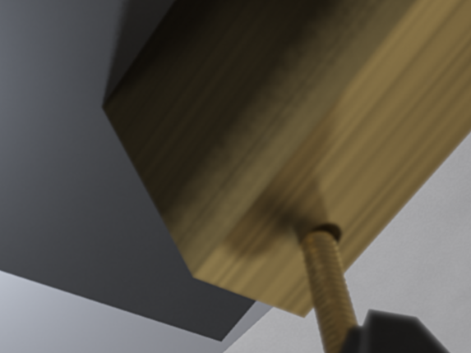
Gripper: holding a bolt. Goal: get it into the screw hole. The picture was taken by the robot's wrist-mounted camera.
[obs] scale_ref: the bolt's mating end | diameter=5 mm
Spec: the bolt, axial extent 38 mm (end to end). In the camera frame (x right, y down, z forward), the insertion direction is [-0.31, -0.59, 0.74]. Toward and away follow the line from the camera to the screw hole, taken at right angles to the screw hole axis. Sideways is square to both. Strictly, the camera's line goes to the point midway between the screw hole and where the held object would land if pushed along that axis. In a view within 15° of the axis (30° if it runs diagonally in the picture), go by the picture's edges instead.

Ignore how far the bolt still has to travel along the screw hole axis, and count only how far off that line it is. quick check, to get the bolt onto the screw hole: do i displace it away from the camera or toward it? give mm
away from the camera, 0.7 mm
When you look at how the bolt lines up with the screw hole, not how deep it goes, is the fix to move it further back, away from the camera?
Yes
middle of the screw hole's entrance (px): [322, 240]
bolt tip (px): [317, 244]
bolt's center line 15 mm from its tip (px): [336, 320]
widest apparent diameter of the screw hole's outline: 44 px
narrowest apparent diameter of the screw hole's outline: 29 px
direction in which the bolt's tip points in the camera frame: [-0.01, -0.62, 0.78]
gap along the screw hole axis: 0.8 mm
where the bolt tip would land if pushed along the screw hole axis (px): [314, 241]
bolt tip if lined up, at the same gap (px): [324, 243]
